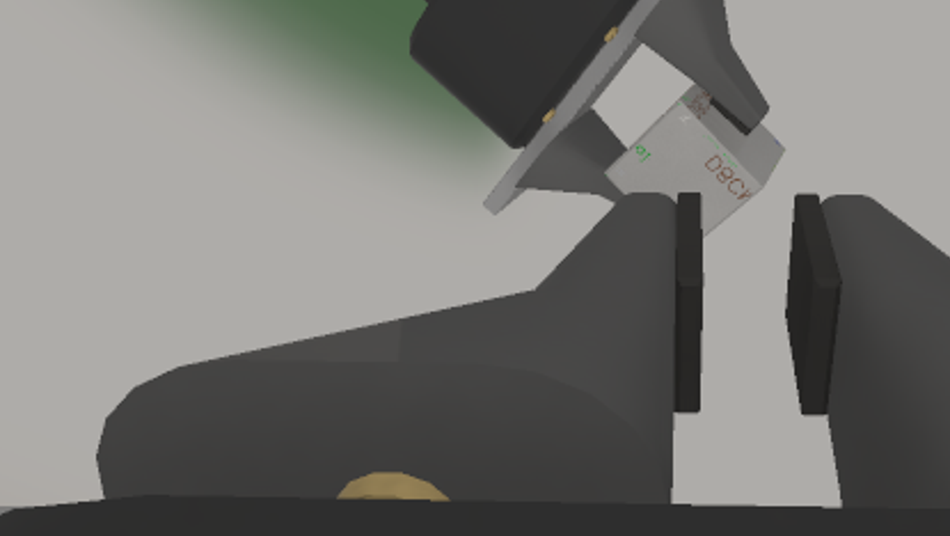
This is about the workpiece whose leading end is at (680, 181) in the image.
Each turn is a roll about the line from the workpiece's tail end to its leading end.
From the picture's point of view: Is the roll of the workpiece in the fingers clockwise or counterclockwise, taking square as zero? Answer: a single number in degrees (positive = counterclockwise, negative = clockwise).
-5
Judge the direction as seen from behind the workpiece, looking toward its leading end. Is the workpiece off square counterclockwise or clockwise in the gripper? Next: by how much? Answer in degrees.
counterclockwise, 5 degrees
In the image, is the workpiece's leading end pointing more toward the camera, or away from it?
toward
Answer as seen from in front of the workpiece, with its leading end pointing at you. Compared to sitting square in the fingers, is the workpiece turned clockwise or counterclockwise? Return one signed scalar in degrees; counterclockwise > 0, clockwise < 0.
-5
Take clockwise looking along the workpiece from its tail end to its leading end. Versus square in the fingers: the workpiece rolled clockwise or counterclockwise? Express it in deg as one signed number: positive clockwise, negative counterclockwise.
-5
